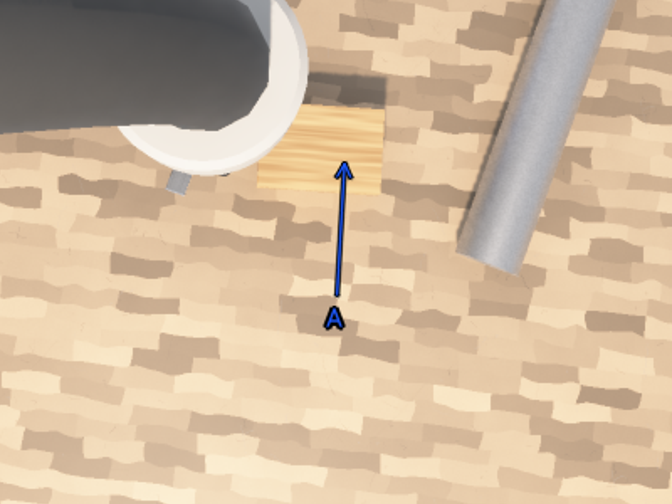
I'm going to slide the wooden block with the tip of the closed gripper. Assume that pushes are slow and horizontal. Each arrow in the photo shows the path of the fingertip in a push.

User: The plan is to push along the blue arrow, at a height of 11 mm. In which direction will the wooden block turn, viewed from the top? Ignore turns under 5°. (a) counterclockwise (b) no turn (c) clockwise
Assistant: a
